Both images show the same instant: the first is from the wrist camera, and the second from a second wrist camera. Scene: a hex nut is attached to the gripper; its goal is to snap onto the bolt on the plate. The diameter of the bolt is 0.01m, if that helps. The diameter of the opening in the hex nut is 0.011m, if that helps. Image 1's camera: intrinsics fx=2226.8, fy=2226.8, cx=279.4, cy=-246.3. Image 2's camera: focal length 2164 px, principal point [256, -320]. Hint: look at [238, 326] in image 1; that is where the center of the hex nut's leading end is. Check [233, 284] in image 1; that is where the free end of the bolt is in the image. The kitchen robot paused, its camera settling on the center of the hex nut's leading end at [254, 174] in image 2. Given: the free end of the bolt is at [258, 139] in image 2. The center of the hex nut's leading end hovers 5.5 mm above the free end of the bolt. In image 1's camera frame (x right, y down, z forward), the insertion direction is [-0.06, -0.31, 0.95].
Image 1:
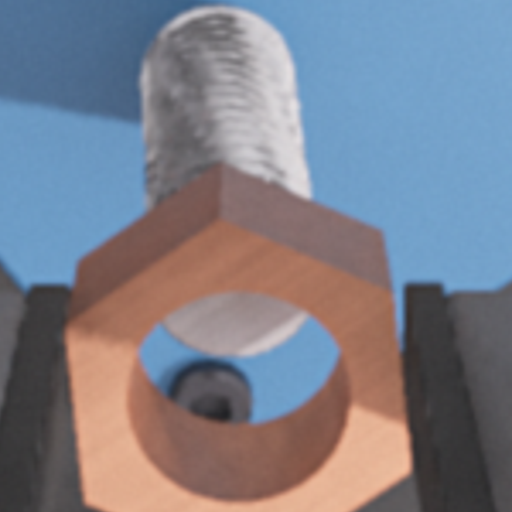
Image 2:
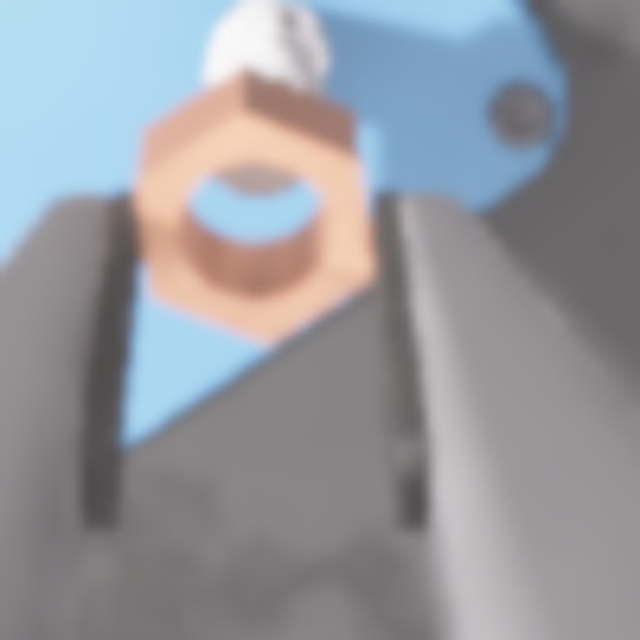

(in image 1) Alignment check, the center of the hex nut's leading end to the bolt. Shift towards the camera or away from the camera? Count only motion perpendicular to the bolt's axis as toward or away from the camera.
Away
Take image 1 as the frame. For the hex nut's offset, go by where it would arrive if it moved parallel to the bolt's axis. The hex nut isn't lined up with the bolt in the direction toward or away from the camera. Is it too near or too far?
Too near
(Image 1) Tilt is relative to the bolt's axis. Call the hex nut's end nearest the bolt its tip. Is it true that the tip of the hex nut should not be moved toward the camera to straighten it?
No
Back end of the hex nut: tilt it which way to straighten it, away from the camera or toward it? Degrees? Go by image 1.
Away from the camera, 9.2°
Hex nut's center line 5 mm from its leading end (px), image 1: [239, 367]
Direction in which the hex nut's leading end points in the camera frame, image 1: [-0.02, -0.16, 0.99]
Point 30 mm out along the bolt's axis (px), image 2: [238, 284]
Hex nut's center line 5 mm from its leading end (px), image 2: [254, 207]
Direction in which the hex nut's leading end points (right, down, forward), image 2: [0.00, -0.25, 0.97]
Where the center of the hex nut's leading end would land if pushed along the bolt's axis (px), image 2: [257, 151]
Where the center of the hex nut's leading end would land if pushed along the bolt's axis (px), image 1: [234, 269]
